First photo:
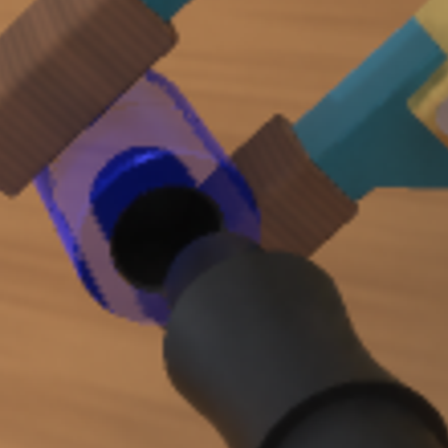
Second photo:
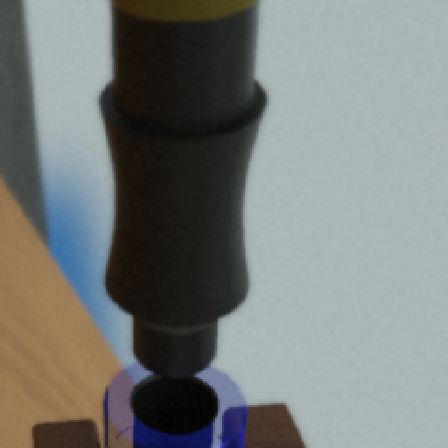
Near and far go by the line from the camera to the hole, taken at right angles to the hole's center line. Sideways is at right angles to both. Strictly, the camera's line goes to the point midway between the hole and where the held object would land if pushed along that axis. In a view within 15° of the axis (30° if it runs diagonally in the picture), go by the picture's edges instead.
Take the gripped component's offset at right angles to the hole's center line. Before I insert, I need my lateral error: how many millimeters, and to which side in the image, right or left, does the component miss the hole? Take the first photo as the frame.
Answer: 1.8 mm, right

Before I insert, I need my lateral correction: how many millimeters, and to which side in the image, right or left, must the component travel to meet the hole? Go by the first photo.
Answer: 1.8 mm, left

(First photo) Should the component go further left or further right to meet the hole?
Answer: left
